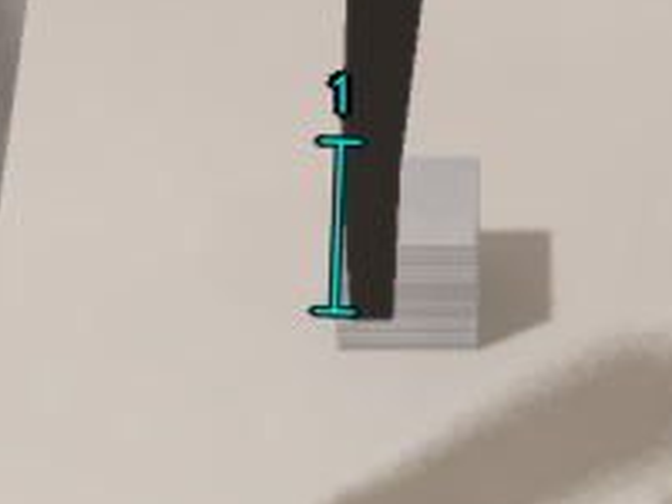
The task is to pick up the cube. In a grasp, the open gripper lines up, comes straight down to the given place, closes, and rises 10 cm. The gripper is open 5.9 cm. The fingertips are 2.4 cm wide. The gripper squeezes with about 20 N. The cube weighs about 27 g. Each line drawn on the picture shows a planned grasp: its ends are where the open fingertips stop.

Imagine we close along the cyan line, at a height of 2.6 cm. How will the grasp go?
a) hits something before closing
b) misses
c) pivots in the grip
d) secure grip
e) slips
d
